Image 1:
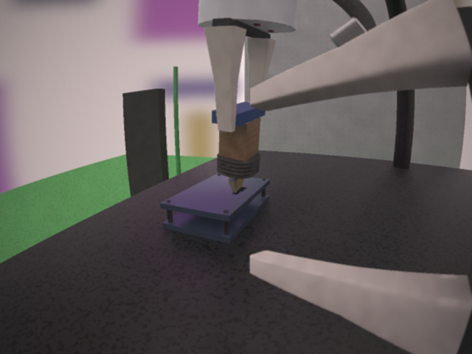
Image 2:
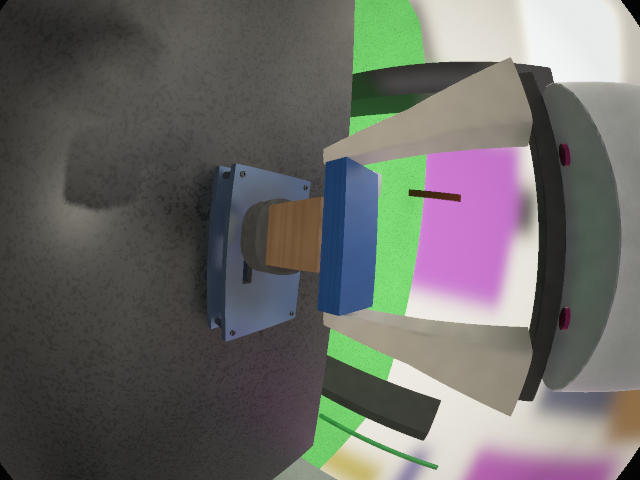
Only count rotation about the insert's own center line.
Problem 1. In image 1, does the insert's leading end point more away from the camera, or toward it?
away

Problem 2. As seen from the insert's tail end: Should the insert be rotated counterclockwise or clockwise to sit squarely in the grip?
counterclockwise

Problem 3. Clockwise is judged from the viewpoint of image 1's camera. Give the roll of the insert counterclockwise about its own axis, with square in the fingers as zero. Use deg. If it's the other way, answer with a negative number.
-5

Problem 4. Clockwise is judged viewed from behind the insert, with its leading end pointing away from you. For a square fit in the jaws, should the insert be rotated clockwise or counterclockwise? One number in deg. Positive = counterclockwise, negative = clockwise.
5
